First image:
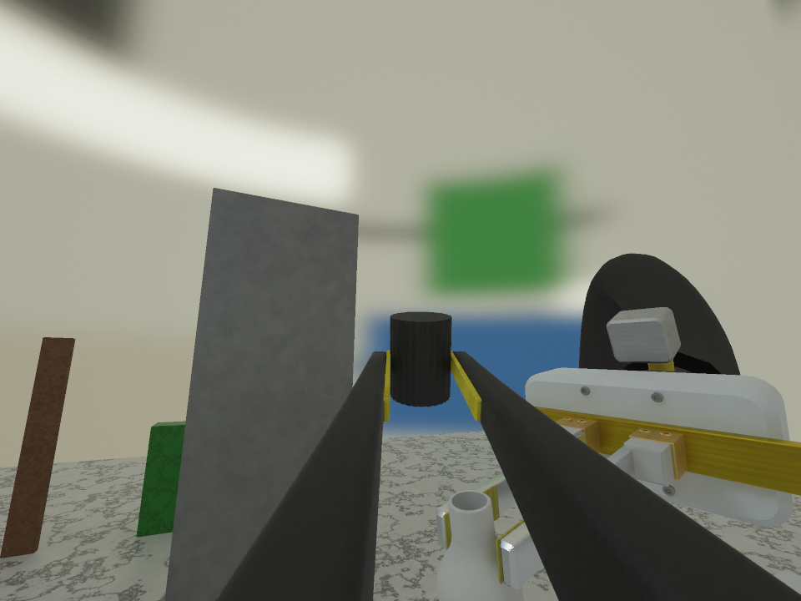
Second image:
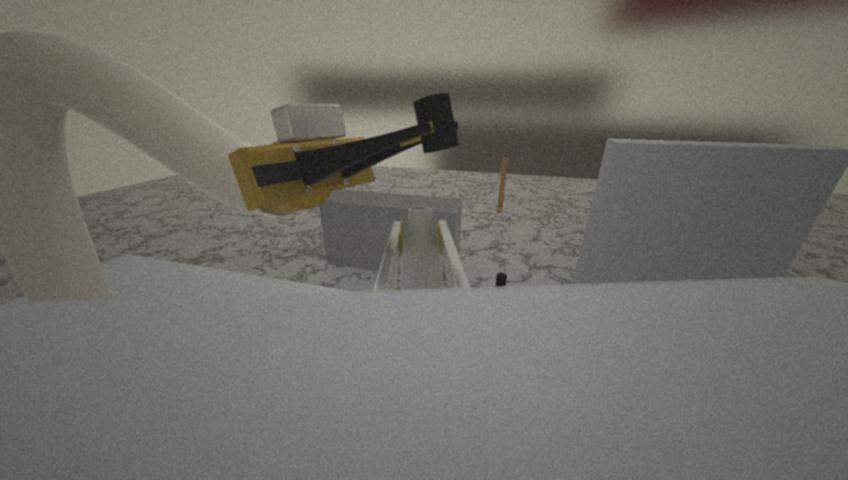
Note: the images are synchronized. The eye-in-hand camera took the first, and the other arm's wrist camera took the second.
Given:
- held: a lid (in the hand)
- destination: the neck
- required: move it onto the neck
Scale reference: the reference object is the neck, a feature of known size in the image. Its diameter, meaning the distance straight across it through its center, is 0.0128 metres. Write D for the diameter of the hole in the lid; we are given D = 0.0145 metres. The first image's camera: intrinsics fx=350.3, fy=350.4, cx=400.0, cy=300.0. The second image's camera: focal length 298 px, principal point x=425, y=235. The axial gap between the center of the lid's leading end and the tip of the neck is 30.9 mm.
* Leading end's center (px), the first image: x=420, y=394
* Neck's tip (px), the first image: x=469, y=500
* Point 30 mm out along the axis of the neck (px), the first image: x=457, y=398
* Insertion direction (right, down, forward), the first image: [0.11, 0.99, -0.04]
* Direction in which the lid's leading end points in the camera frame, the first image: [0.00, 0.99, 0.12]
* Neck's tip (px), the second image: x=419, y=208
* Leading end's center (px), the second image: x=441, y=149
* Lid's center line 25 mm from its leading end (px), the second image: x=431, y=100
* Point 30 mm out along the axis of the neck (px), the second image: x=417, y=151
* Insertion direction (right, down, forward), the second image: [0.02, 0.97, 0.24]
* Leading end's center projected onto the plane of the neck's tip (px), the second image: x=442, y=206
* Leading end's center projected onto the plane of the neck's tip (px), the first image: x=430, y=492
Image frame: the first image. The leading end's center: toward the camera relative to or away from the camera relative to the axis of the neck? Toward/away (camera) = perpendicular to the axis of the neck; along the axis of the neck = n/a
Away
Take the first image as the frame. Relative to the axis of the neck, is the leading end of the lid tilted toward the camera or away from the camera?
Away
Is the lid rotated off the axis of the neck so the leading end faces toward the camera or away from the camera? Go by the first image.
Away
